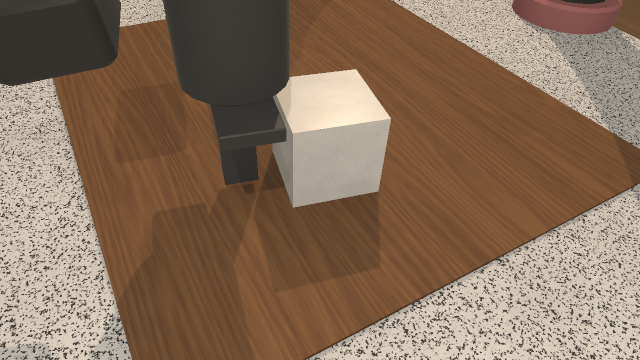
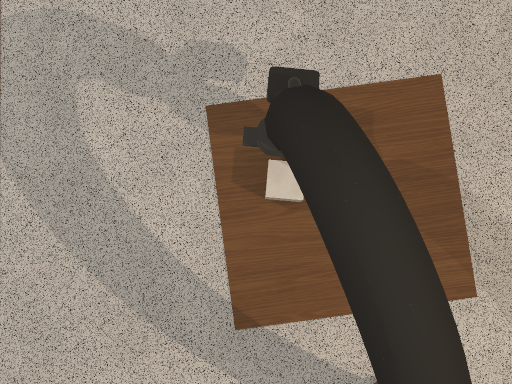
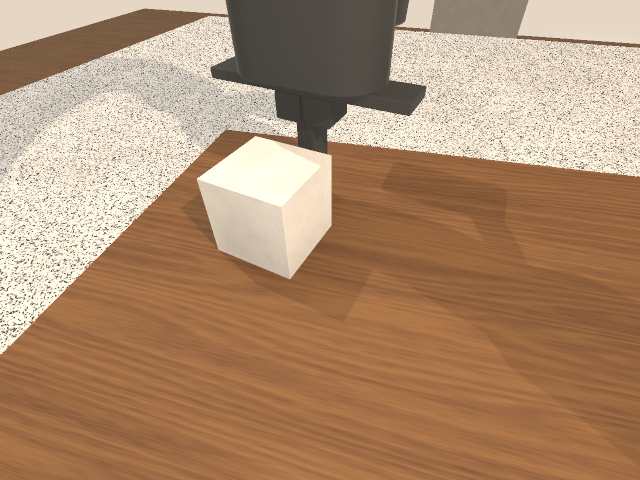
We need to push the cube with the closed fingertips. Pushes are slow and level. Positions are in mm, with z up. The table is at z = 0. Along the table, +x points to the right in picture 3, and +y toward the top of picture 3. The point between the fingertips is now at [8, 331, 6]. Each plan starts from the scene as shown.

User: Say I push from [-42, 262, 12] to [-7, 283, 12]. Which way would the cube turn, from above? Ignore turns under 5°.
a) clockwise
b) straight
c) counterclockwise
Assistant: c

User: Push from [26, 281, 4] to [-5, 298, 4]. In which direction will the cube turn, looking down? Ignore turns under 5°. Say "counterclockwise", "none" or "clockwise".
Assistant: counterclockwise

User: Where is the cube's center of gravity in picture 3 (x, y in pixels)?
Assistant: [272, 205]

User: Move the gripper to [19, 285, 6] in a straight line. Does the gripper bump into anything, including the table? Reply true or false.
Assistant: true

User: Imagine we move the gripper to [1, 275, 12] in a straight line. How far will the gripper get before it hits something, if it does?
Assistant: About 15 mm

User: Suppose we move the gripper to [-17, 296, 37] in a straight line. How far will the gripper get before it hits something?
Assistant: About 18 mm

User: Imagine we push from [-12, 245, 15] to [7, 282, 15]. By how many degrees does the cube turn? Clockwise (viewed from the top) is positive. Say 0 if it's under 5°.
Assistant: -41

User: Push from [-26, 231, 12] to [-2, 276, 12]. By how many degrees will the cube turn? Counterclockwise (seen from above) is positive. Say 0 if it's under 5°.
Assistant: 26
